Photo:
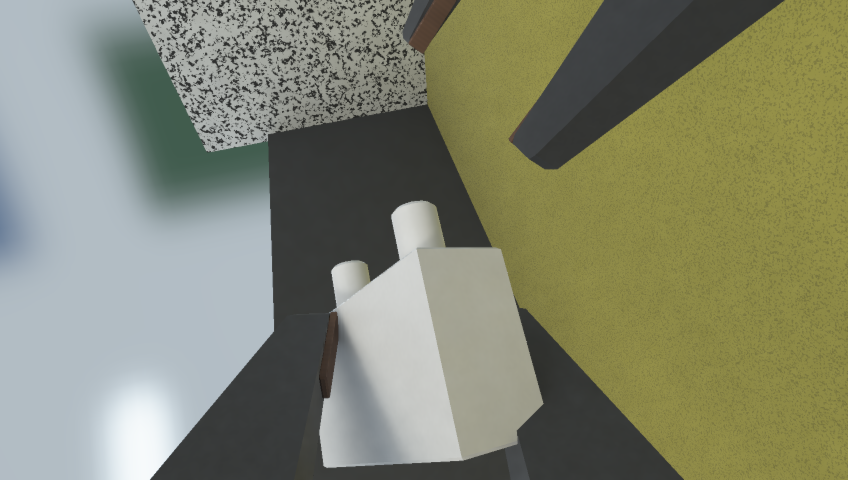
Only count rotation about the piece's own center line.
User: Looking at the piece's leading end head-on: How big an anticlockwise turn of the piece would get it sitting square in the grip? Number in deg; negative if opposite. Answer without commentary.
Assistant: -30
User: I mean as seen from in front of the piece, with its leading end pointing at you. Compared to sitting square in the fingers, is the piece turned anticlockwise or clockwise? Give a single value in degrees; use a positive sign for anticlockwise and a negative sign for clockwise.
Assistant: +30
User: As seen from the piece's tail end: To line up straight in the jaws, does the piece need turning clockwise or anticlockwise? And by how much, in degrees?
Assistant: 30 degrees anticlockwise
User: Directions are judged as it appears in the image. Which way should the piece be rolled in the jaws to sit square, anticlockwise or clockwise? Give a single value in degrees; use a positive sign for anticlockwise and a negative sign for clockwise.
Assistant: +30
